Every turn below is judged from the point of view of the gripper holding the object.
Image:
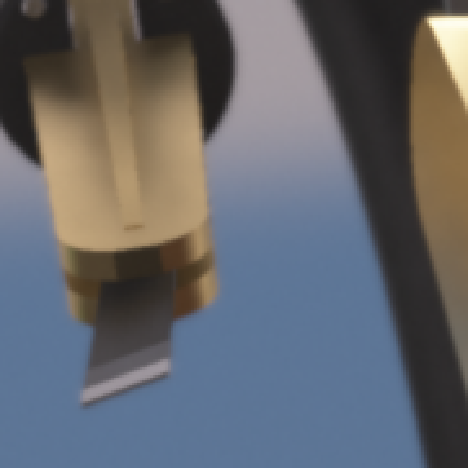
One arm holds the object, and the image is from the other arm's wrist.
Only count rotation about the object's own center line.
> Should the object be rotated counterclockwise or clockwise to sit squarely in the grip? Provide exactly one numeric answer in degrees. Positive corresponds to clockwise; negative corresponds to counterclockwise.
-14.5
